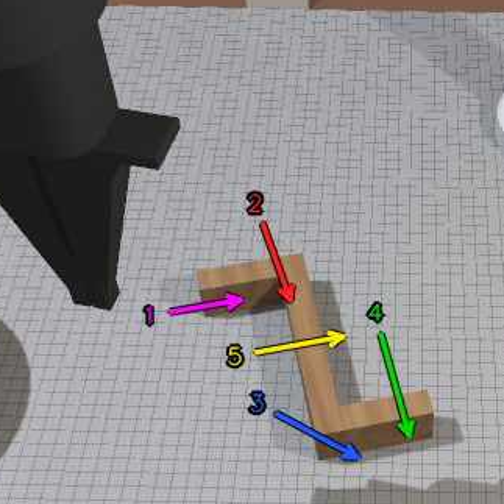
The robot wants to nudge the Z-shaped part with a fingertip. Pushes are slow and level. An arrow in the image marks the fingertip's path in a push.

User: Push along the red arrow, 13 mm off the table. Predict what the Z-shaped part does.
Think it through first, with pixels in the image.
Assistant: The push goes from (262, 223) to (290, 299).
In the image, it goes mostly down.
The center of mass is at (310, 351).
The push's line passes through the center of mass.
Pushing down, through the center of mass, slides it with almost no turn.
Answer: It slides along with almost no turn.
